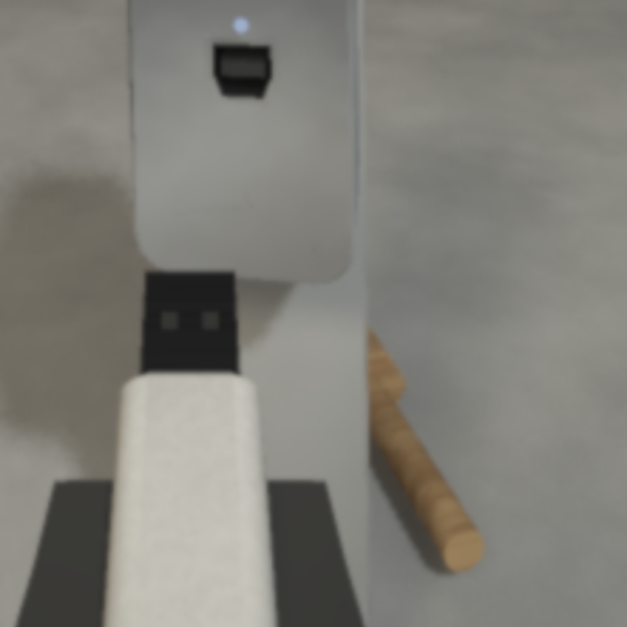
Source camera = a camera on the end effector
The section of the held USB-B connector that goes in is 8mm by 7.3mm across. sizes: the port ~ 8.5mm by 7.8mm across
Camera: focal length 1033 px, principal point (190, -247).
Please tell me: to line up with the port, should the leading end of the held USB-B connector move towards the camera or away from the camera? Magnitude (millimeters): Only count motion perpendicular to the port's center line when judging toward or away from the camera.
0.1 mm towards
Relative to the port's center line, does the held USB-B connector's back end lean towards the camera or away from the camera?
away
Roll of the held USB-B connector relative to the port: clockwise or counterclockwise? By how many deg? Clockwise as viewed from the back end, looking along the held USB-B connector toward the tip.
3 deg clockwise
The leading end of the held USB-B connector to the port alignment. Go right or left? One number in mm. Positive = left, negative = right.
+2.7
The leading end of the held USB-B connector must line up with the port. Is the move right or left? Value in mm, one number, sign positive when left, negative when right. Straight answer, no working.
+2.7
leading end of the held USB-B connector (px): (190, 301)
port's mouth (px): (242, 71)
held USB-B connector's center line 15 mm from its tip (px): (190, 457)
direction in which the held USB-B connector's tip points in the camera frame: [0.00, -0.29, 0.96]
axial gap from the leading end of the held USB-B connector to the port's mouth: 54.6 mm
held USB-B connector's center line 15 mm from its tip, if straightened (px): (154, 415)
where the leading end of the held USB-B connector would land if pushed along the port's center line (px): (259, 78)
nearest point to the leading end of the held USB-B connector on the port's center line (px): (162, 289)
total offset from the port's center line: 2.7 mm
